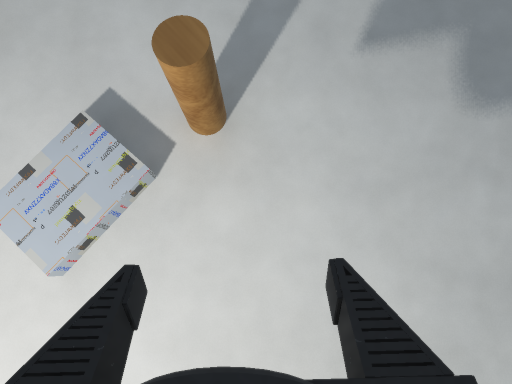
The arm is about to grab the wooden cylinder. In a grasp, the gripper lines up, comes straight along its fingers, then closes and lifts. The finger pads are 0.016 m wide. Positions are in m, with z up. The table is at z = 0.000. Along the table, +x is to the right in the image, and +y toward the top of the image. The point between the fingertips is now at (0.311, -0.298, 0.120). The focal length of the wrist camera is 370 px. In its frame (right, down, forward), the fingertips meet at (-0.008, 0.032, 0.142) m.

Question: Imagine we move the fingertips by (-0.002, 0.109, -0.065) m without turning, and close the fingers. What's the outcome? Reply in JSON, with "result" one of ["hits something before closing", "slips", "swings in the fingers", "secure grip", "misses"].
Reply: {"result": "hits something before closing"}

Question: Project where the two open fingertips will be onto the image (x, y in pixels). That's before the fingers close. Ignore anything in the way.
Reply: (185, 96) and (298, 92)

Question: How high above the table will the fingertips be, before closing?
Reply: 0.055 m
